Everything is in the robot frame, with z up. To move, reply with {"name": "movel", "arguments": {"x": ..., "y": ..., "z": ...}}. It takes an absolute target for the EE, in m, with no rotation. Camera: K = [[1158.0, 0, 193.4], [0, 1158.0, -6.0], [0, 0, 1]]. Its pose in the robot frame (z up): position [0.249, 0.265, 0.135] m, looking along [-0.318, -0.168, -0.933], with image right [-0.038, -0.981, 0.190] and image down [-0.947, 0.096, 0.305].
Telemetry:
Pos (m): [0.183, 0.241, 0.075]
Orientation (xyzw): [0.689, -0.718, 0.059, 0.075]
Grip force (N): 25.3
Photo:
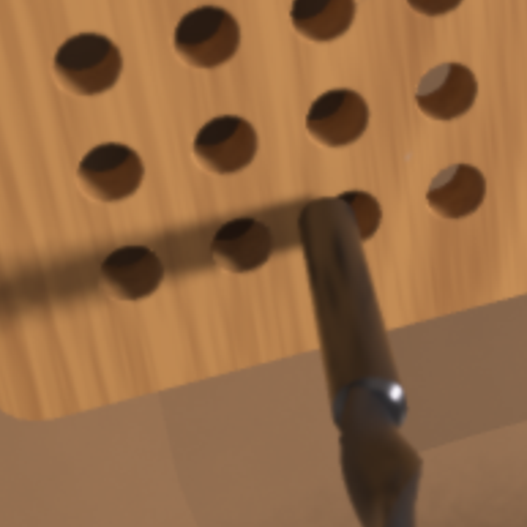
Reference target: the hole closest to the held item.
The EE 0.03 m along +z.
{"name": "movel", "arguments": {"x": 0.183, "y": 0.241, "z": 0.105}}
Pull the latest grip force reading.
25.3 N
